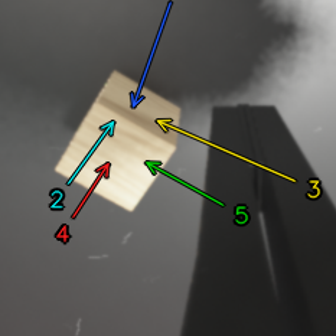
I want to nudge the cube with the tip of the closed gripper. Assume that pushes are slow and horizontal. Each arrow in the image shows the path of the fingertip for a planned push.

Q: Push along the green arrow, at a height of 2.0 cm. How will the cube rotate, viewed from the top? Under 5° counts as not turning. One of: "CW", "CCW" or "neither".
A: neither
